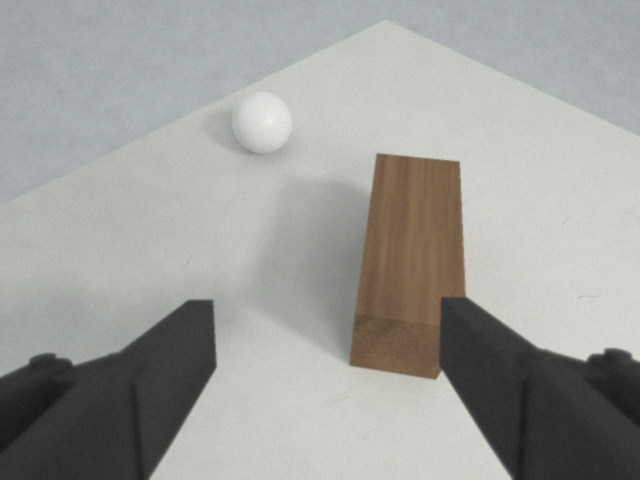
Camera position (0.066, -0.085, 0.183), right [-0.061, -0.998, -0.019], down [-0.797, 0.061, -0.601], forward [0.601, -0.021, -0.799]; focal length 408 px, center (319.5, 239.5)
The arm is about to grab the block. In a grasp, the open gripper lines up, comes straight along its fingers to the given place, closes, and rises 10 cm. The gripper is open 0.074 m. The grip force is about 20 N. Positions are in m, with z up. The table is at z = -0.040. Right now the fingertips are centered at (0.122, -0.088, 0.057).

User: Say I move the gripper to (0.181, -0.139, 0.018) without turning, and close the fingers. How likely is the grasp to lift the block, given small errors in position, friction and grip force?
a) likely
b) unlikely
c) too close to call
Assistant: a
